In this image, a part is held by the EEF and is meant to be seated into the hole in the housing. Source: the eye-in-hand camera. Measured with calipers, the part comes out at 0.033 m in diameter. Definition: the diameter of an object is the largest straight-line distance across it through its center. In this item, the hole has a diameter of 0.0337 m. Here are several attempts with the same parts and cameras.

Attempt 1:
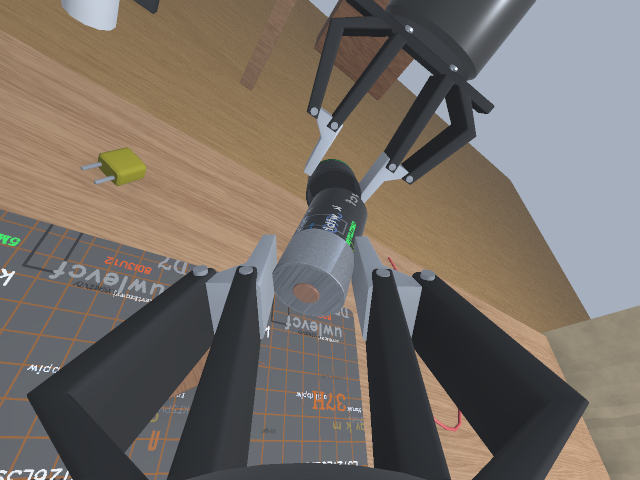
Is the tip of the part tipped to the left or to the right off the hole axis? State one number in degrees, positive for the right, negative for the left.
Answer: 18

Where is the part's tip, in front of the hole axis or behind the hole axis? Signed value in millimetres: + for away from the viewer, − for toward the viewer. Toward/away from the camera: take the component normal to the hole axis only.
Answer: 1.7

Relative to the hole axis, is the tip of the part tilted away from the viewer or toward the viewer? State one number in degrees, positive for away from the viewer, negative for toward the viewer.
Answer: -11
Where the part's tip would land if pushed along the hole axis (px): (336, 198)

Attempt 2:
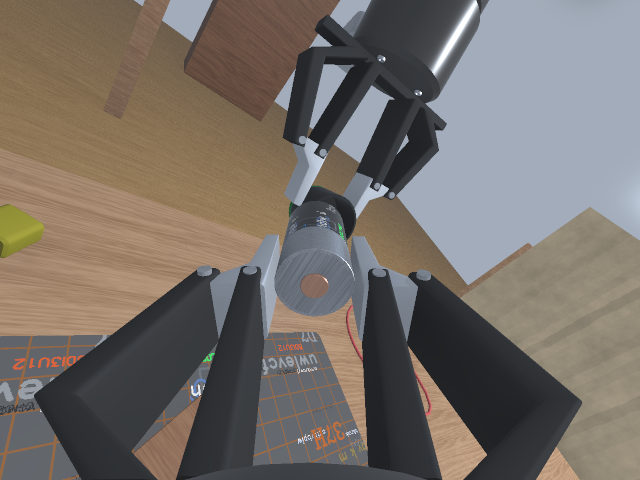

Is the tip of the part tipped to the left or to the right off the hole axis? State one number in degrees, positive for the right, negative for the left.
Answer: 22

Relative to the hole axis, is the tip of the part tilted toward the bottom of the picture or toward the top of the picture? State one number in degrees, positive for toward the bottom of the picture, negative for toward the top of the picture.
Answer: -4
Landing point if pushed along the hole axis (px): (311, 223)

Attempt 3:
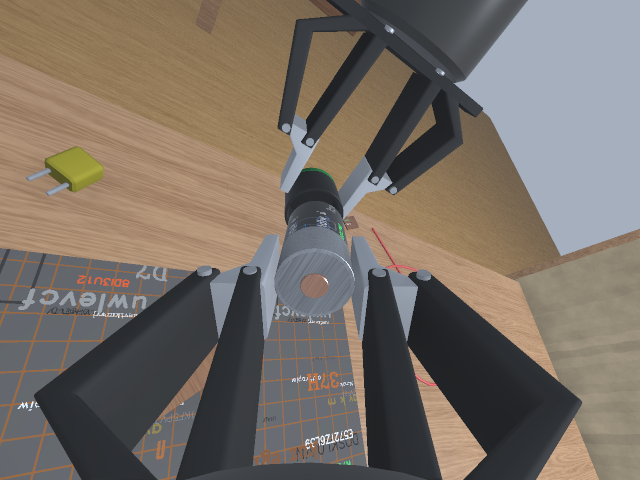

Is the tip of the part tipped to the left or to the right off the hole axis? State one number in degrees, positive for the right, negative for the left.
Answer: 4

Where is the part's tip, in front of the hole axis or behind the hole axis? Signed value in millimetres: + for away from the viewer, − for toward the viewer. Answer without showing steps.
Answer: 2.2

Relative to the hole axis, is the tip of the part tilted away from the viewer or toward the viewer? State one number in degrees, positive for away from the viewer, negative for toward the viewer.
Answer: 10
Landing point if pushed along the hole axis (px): (314, 218)

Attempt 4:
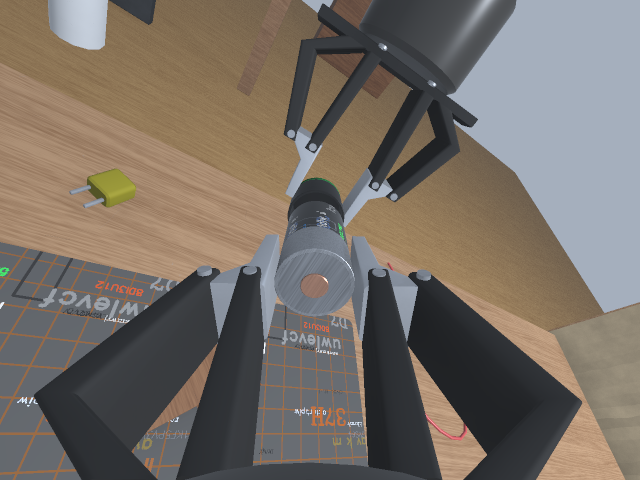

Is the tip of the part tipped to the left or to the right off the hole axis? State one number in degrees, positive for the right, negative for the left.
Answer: 0

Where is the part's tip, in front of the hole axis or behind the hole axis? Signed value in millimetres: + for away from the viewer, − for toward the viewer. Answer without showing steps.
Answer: 0.0

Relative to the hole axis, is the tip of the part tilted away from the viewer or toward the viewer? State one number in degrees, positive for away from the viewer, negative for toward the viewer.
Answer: 0
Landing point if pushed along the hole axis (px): (315, 217)

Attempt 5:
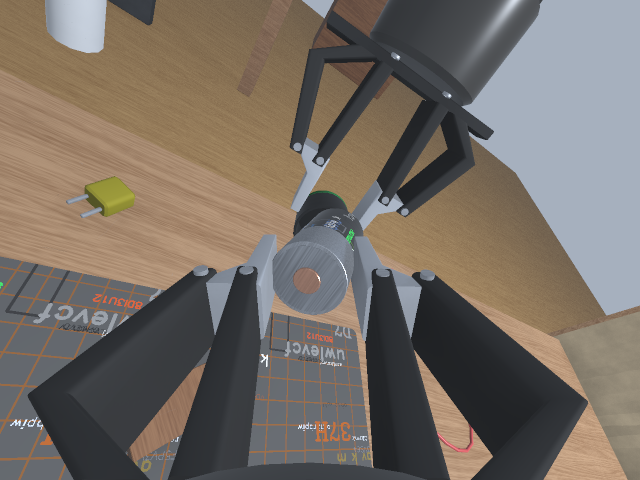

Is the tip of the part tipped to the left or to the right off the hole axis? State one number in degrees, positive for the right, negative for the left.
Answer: 14

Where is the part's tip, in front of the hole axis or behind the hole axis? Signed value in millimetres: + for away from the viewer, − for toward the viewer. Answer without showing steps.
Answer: -0.7

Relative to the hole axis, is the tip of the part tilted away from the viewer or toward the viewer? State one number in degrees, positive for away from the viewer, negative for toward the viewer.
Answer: 8
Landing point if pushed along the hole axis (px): (335, 232)
